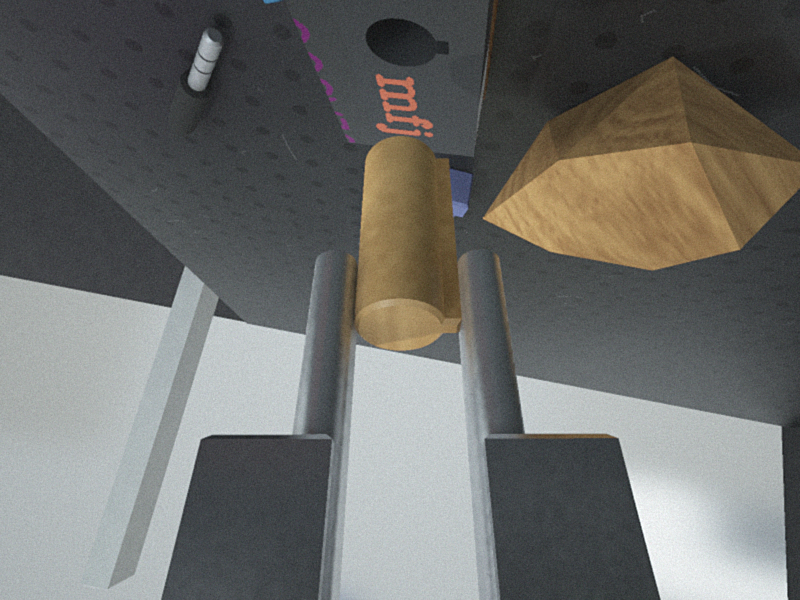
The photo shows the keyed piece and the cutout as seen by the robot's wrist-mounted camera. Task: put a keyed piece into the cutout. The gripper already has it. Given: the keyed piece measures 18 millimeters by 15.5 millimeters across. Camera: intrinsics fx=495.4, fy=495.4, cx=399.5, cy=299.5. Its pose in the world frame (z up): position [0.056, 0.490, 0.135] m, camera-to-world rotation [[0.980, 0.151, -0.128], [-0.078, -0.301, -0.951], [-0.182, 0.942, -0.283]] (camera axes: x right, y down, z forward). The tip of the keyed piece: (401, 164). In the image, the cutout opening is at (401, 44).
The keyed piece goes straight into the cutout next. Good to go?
Not yet. Swing the keyed piece's tail end 6° left and 29° farther from the camera, pivoting on its tip. Turn it 3° counterclockwise, as seen from its tail end. Move the keyed piece 5 mm left and 4 mm closer to the camera. Then push it straight in.
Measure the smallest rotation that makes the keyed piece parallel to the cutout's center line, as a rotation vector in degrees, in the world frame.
[27, -11, -2]
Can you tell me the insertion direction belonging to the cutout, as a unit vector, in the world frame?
[0.00, 0.16, -0.99]
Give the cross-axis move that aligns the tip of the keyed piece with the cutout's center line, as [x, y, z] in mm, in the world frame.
[-3.7, 4.6, 0.7]
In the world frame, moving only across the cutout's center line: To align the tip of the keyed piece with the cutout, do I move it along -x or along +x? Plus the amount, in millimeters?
-x, 4 mm
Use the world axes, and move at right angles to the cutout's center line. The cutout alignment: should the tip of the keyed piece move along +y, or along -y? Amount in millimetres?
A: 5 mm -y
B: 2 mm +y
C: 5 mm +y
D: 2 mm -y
C
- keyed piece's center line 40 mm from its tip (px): (400, 315)
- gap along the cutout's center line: 25 mm
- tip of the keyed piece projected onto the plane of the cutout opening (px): (419, 59)
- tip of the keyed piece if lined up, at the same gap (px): (381, 152)
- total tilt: 30°
